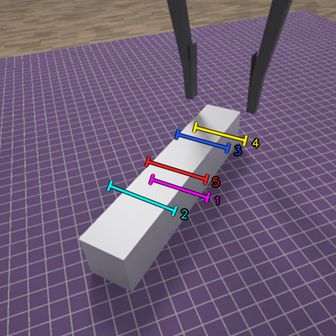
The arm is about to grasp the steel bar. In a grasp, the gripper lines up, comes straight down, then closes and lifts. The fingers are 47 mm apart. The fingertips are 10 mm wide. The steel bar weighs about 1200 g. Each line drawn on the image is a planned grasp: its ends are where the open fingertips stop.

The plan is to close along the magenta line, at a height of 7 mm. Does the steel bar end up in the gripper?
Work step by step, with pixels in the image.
Open fingertips: [151, 179] and [207, 197]
Way in: clear.
The fingers overlap it by 24 mm from their tips.
Width at the pads: 30 mm
Once gripped, the pads press on it head-on.
Weight: about 1200 g
Center of mass: [177, 179], 1 mm horizontally from the middle of where it's gripped
The pads can hold that.
Answer: Yes
